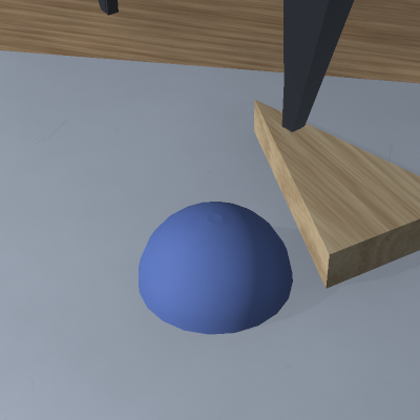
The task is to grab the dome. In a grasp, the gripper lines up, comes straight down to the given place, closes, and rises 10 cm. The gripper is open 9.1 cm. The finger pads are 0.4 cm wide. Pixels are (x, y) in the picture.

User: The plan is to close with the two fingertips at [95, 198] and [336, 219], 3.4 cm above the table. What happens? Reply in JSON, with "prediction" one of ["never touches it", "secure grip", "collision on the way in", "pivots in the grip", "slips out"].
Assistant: {"prediction": "never touches it"}
